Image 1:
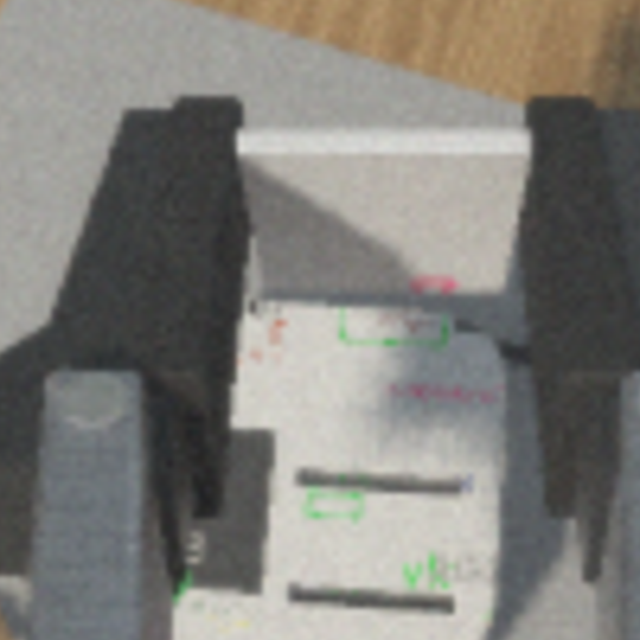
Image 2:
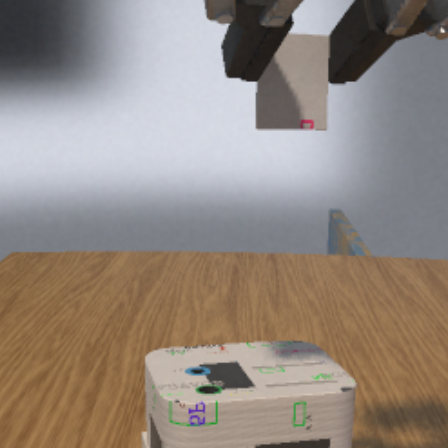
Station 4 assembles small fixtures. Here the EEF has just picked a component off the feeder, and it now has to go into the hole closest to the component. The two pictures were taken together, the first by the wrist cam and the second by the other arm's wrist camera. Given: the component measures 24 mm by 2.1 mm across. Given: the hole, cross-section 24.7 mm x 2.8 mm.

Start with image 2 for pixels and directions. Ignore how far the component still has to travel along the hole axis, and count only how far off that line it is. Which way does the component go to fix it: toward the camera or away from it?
Toward the camera, 4 mm.

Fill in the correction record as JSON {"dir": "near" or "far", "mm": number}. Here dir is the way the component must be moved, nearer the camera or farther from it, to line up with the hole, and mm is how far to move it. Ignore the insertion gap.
{"dir": "near", "mm": 4}

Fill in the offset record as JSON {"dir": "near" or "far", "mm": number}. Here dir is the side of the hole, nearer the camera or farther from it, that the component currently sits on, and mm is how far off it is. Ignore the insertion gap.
{"dir": "far", "mm": 4}

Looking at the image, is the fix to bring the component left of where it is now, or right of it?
The fix is to bring it right.
